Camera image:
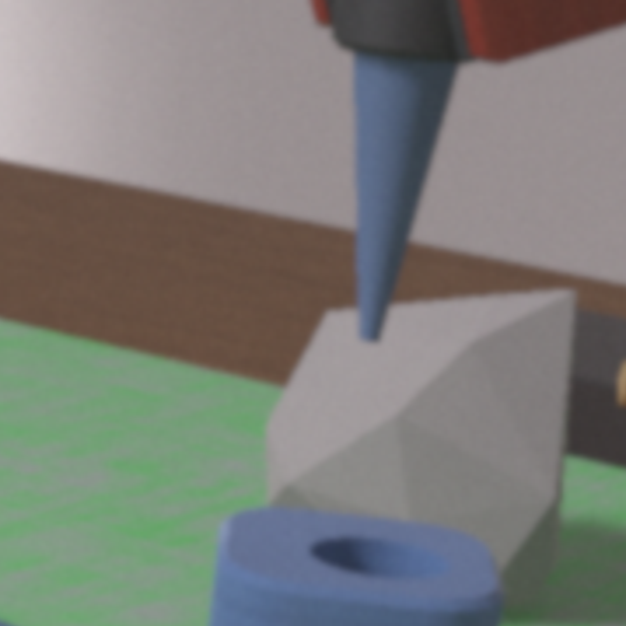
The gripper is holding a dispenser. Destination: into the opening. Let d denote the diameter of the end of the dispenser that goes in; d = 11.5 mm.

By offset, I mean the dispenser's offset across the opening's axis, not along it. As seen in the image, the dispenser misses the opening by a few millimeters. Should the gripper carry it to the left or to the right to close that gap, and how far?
To the right, 4 mm

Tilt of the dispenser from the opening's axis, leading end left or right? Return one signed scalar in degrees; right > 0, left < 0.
0.0

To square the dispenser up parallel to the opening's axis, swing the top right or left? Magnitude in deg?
0.0°

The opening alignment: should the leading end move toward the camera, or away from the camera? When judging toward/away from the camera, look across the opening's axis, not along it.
toward

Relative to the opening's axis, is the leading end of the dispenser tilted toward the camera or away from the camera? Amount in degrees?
toward, 0.9°
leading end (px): [369, 340]
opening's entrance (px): [379, 557]
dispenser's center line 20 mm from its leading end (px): [393, 156]
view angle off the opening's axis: 74.3°
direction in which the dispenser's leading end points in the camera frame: [-0.09, 0.95, 0.30]
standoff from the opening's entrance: 23 mm
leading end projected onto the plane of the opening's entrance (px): [342, 545]
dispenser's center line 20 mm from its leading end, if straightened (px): [393, 156]
